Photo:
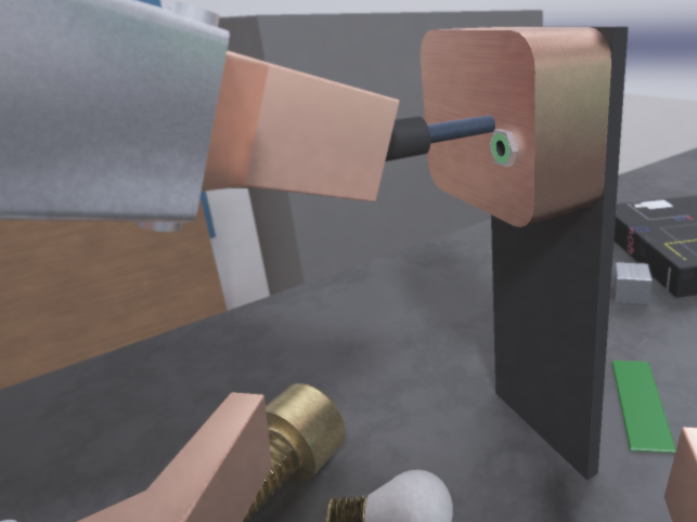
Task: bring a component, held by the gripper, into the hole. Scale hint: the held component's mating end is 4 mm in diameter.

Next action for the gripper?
Shift the component 6.3 mm down in the image and 17.7 mm away from the camera. Then push it straight in.
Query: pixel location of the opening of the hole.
(500, 148)
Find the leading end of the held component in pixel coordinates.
(492, 123)
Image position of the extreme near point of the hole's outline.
(505, 147)
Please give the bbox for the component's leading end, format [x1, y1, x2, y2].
[488, 117, 496, 129]
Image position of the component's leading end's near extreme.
(495, 122)
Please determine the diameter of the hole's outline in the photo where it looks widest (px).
17 px
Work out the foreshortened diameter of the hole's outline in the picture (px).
9 px
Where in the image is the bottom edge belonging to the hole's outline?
(501, 156)
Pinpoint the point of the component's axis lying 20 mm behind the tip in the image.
(412, 136)
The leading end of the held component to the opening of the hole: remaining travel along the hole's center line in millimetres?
13.3 mm
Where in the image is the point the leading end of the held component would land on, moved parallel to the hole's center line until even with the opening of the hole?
(537, 116)
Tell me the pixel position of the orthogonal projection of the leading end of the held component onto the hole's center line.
(458, 156)
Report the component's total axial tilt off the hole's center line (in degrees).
1 degree
